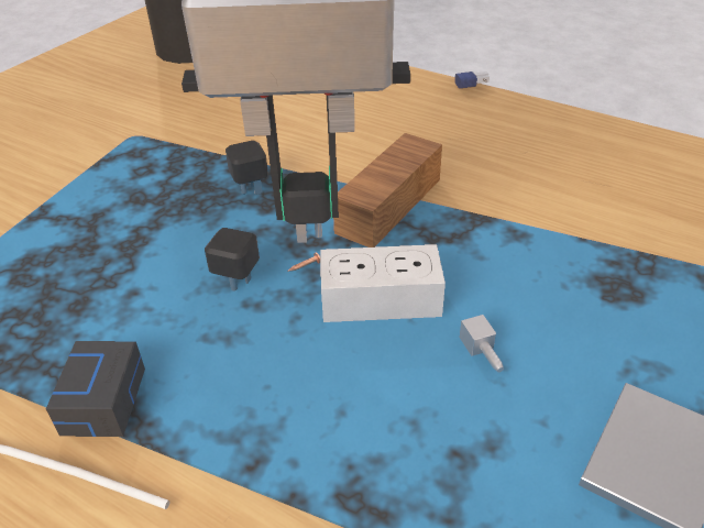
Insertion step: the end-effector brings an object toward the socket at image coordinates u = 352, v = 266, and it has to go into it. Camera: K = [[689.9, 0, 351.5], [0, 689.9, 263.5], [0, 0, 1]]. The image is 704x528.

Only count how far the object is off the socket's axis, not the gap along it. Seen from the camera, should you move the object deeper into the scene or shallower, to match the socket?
Shallower
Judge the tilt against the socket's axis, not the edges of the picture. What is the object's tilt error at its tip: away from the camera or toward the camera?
The tip is off by 6.8° toward the camera.
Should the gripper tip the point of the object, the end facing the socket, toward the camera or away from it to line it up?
Away from it
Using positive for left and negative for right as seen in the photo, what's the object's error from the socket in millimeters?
+27 mm
